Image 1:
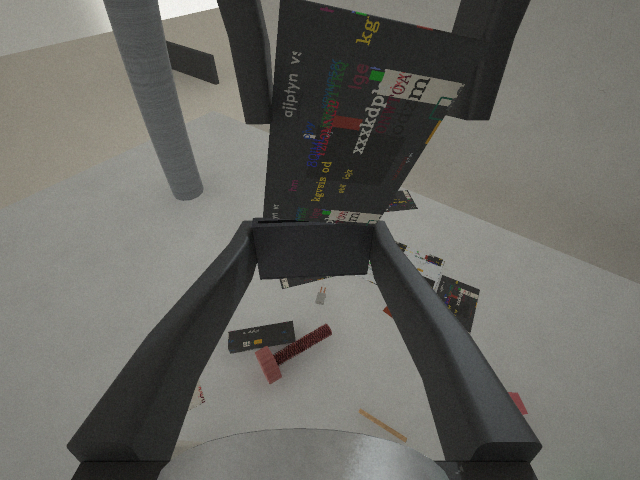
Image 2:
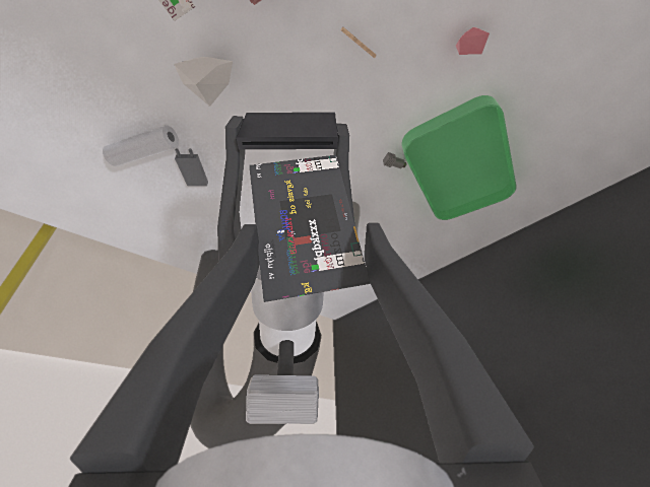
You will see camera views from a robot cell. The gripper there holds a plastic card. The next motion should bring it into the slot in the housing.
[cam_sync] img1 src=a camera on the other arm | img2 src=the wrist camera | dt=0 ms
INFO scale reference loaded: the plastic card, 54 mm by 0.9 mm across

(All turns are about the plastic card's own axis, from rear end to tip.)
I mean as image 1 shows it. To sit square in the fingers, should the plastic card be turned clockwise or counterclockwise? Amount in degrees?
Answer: counterclockwise, 2°
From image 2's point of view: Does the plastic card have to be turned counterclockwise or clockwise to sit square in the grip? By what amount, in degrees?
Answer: counterclockwise, 2°
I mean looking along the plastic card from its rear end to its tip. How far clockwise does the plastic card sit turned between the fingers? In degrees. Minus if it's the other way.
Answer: 2
